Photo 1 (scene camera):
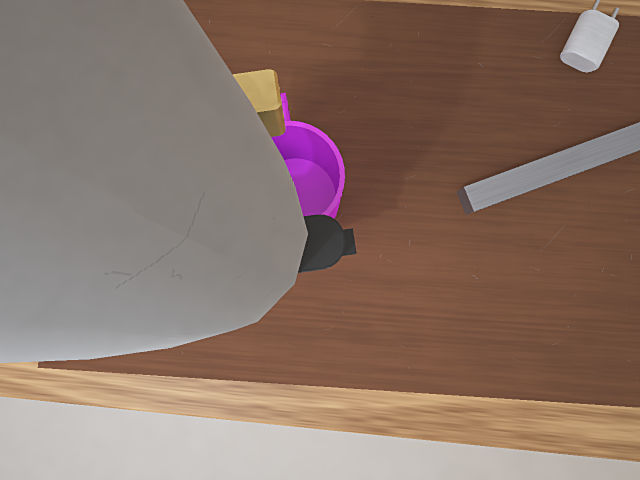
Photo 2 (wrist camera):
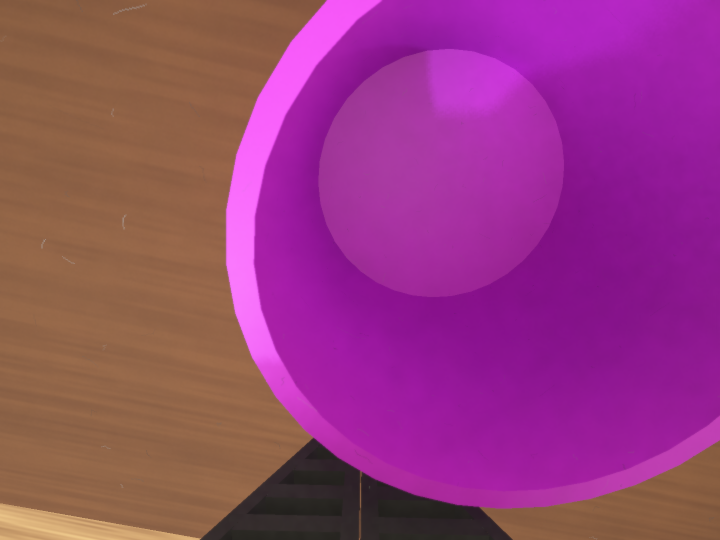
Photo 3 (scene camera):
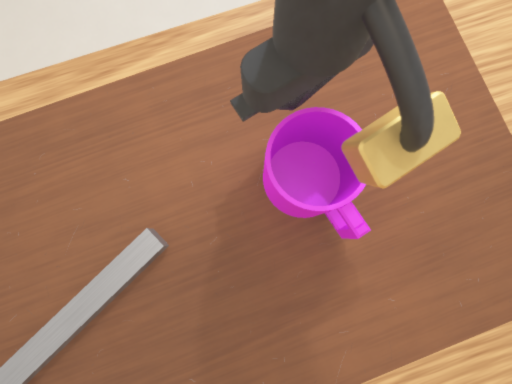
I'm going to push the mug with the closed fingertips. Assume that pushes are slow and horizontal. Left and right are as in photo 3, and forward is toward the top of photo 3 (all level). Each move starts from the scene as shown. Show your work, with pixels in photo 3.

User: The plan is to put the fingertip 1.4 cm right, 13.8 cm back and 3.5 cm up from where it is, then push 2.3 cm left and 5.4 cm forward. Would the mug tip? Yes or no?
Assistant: Center of mass: [312, 176]
Path: [324, 267] to [292, 193]
The push is 7.7 cm up, and the edge of the base is 4.5 cm past the center of mass.
Tipping takes table friction over about 0.6, and most tables have less.
Answer: No

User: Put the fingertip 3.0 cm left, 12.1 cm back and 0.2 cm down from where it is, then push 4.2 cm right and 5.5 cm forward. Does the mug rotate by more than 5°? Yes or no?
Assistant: Center of mass: [312, 176]
Path: [262, 242] to [310, 178]
The line of the push goes through the center of mass.
That leaves almost no lever to turn it.
Answer: No

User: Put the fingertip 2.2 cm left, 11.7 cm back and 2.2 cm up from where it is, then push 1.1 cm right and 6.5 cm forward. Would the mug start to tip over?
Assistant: Center of mass: [312, 176]
Path: [274, 237] to [287, 156]
The push is 6.4 cm up, and the edge of the base is 4.3 cm past the center of mass.
Tipping takes table friction over about 0.7, and most tables have less.
Answer: No.
